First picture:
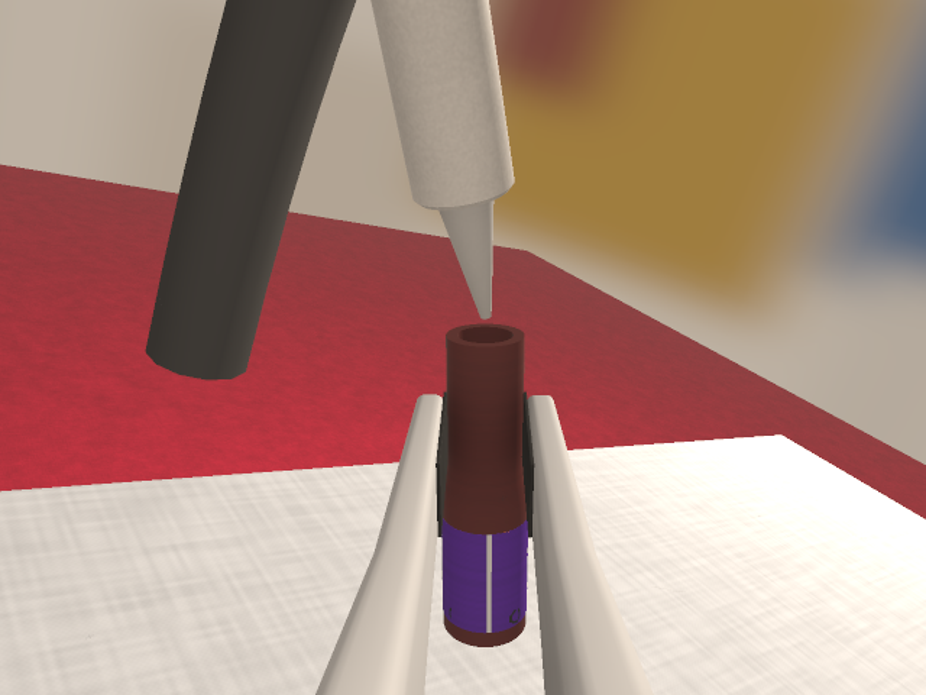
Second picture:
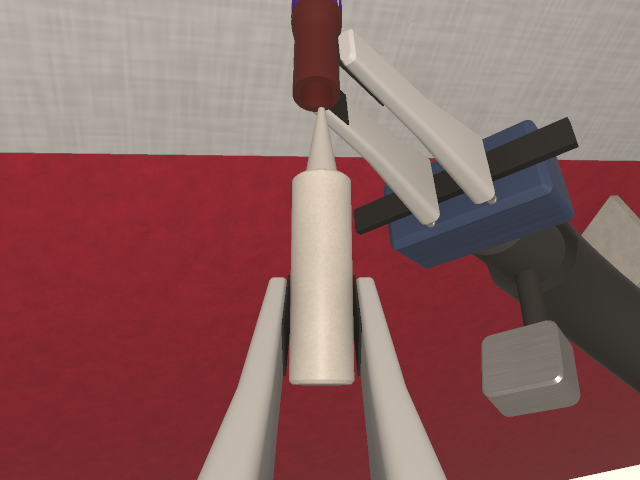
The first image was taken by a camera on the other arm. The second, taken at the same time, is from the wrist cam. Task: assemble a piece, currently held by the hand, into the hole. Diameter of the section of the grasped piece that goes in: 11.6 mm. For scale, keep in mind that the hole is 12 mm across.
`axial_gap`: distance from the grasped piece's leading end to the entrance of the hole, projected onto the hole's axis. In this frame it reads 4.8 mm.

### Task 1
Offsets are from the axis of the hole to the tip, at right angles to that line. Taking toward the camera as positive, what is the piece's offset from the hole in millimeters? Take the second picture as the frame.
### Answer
-2.1 mm
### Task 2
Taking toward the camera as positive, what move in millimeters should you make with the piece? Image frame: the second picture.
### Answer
2.1 mm
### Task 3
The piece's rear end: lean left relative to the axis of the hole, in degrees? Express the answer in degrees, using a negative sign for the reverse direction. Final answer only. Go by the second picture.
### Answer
0
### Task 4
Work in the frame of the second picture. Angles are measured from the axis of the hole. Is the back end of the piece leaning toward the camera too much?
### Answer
No
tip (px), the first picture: (485, 316)
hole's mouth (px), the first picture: (485, 334)
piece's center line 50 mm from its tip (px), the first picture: (442, 69)
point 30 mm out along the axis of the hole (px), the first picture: (485, 192)
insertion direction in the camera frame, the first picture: [0.01, 0.95, 0.31]
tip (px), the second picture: (321, 108)
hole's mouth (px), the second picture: (316, 94)
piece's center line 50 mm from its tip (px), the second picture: (321, 245)
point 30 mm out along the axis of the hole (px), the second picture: (315, 160)
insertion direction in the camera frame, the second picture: [0.00, -0.85, 0.53]
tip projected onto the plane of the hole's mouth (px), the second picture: (321, 99)
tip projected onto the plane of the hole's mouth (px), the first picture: (485, 338)
